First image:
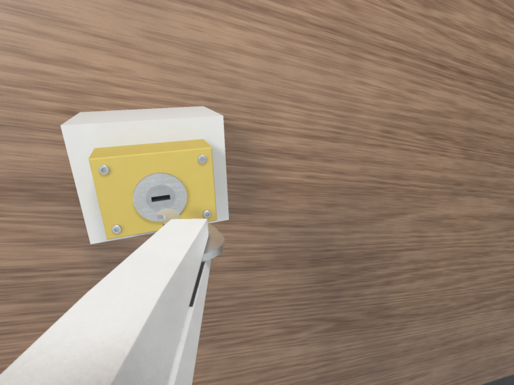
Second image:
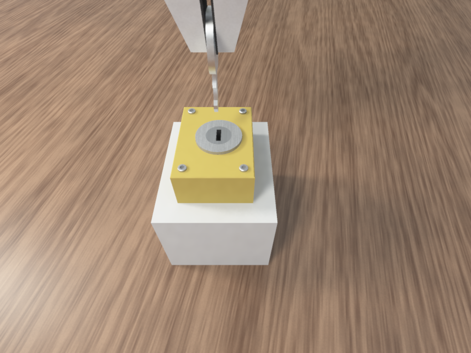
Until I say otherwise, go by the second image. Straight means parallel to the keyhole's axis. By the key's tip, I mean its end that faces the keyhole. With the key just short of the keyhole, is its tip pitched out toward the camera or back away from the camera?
Out toward the camera
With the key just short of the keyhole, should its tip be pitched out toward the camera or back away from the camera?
Back away from the camera
